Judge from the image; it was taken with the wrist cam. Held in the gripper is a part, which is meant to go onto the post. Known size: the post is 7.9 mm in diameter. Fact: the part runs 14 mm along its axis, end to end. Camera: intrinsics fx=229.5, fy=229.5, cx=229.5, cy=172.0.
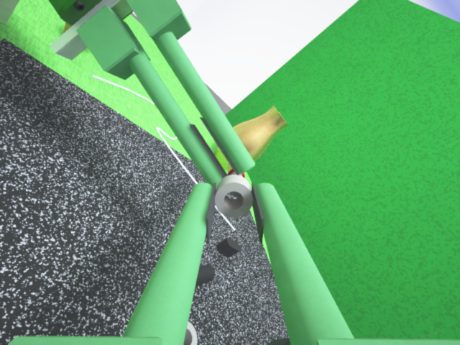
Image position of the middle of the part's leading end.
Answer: (233, 190)

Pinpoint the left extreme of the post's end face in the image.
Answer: (230, 191)

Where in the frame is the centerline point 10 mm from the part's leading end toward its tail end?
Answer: (233, 197)

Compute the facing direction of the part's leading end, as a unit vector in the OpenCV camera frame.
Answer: [0.01, -0.28, 0.96]

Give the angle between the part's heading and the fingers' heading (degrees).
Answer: 0°

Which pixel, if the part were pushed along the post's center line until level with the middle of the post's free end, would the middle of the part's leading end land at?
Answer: (233, 190)

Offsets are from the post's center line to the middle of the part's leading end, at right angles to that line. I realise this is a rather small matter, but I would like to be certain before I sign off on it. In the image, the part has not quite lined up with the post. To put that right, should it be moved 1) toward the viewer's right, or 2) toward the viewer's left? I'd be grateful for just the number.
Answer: 1

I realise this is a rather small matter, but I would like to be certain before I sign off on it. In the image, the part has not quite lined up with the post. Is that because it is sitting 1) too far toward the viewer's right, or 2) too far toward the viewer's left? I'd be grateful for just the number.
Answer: 2

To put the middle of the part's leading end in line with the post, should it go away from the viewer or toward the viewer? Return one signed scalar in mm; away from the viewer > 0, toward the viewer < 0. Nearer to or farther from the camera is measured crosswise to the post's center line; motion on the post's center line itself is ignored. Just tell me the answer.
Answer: 0.1

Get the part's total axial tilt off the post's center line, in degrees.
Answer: 0°
